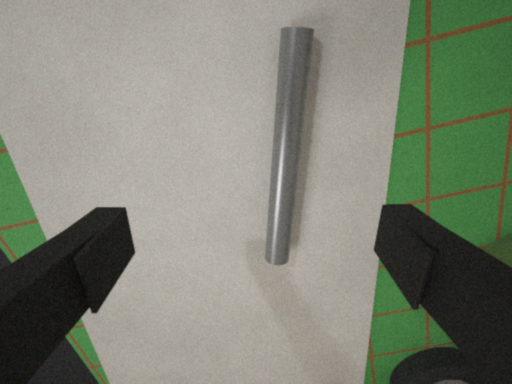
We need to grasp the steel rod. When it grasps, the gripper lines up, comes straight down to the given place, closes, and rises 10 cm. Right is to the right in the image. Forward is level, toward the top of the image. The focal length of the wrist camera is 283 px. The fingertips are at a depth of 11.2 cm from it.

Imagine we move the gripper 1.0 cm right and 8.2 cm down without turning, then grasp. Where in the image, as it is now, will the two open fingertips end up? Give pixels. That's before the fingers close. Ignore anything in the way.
(195, 165) and (342, 164)

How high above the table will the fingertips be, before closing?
1.6 cm

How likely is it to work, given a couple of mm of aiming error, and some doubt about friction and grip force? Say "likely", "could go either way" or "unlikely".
could go either way
